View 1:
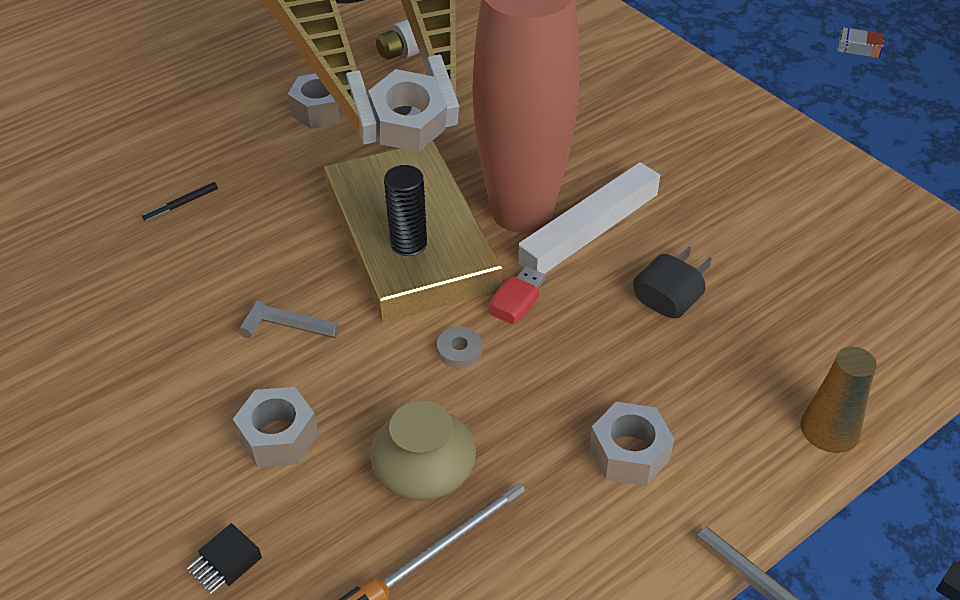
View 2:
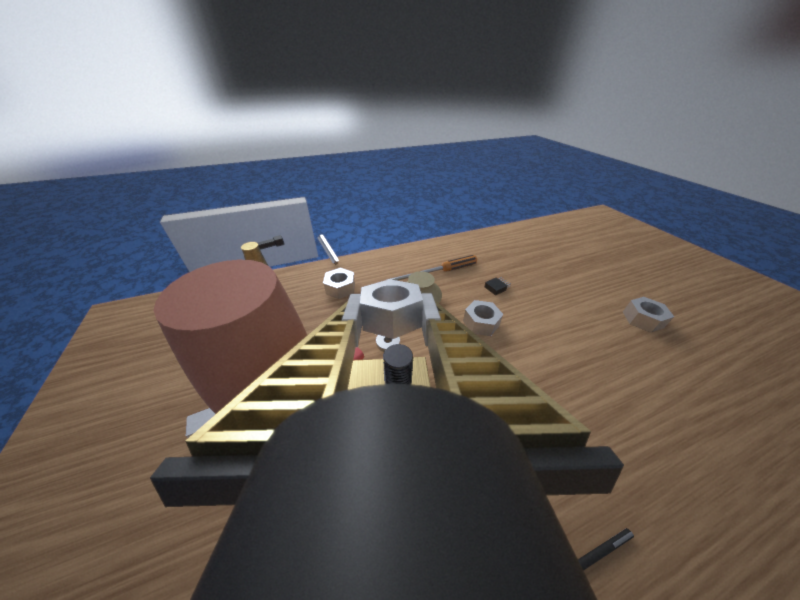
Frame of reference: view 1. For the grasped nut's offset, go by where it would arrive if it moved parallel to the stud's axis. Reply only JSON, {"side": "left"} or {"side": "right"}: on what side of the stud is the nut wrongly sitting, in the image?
{"side": "right"}

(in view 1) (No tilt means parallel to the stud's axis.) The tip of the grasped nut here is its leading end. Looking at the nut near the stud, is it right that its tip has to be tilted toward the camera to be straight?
Yes

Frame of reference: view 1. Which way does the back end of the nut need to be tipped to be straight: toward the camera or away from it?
The back end needs to be tipped away from the camera.

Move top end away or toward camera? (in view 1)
away

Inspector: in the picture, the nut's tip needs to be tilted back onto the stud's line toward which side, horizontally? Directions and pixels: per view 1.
Right
